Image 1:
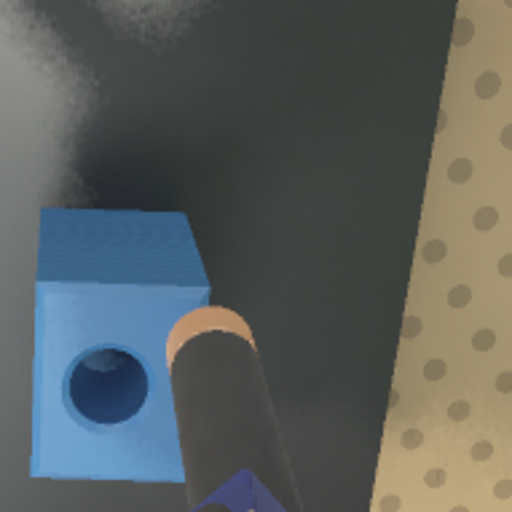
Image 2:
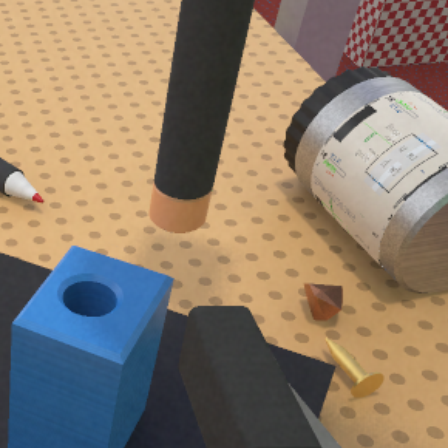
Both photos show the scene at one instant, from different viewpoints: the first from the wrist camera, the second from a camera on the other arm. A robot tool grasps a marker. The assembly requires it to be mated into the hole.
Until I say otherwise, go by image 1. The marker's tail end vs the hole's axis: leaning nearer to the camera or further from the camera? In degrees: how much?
further, 3.4°
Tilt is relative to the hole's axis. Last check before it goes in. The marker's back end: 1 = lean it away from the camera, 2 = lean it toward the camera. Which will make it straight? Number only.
2
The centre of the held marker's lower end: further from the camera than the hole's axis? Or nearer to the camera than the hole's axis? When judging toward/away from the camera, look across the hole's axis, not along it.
nearer
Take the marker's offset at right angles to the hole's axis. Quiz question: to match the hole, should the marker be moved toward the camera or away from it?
Away from it
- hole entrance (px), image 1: (109, 389)
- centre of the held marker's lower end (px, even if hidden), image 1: (209, 346)
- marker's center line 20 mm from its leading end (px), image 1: (219, 394)
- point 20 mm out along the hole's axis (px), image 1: (112, 429)
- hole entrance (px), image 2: (90, 294)
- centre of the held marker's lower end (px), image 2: (176, 217)
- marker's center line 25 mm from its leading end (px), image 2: (192, 134)
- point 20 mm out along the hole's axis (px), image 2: (97, 236)
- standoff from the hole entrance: 20.9 mm
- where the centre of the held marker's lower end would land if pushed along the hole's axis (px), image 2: (163, 278)
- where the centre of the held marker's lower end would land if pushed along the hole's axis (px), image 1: (198, 309)
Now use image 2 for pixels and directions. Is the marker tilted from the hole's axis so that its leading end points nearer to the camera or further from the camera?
further
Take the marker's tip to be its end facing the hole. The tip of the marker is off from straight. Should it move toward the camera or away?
toward
